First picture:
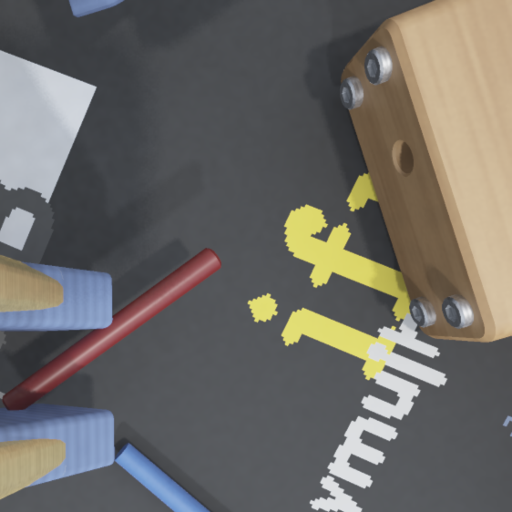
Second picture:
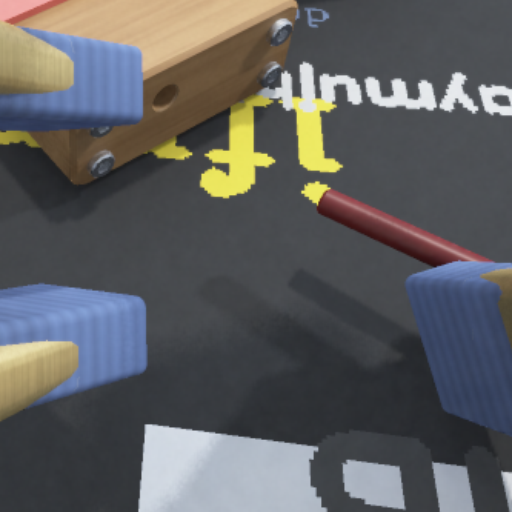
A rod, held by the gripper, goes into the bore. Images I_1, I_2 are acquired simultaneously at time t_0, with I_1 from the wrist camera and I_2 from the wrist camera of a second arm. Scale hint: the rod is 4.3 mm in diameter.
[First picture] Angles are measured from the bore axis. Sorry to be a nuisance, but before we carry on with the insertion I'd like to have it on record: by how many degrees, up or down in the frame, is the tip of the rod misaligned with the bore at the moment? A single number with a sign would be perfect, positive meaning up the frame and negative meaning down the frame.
+18°

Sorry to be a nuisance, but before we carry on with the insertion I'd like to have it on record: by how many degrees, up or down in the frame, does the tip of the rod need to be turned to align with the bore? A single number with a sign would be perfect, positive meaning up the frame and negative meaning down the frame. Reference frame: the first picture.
-18°

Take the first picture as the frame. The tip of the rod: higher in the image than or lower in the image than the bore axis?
Lower

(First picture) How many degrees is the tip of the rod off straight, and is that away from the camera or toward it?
5°, away from the camera
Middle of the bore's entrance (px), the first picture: (402, 158)
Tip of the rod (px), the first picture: (215, 256)
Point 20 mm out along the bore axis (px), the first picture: (277, 202)
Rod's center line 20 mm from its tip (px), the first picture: (119, 325)
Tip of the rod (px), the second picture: (321, 199)
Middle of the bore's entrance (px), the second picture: (165, 98)
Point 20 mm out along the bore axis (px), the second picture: (242, 167)
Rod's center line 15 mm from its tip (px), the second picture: (417, 243)
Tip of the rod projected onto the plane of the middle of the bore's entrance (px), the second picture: (188, 85)
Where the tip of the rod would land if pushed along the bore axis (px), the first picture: (413, 189)

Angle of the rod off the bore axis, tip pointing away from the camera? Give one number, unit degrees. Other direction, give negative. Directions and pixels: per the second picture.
-8

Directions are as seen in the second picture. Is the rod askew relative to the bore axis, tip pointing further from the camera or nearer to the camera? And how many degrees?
Nearer, 8 degrees
